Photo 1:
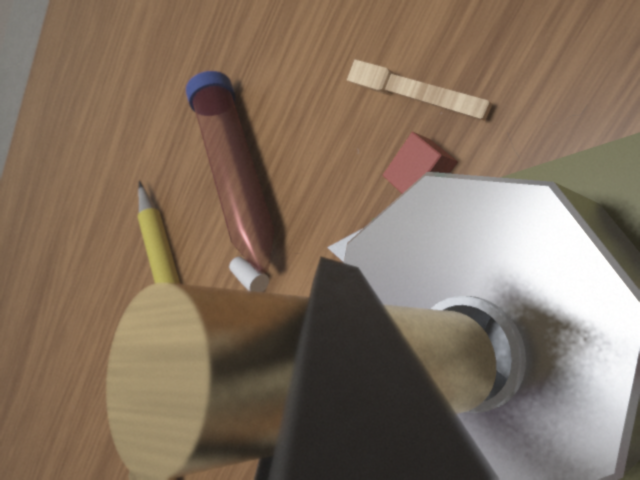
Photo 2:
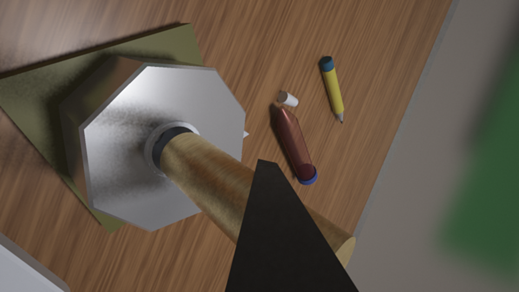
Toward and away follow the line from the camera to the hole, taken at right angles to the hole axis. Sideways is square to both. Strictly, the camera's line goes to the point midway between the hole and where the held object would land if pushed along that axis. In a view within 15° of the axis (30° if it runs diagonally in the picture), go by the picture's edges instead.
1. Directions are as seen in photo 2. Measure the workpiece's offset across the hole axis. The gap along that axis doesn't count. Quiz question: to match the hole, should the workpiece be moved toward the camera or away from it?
Away from it
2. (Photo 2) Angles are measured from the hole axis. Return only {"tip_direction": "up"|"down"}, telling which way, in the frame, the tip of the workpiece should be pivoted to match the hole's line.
{"tip_direction": "down"}
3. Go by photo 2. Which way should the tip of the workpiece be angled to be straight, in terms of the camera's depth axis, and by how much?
Away from the camera, 2°
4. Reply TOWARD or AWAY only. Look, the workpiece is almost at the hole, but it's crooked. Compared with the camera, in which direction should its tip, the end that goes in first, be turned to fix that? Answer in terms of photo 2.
AWAY
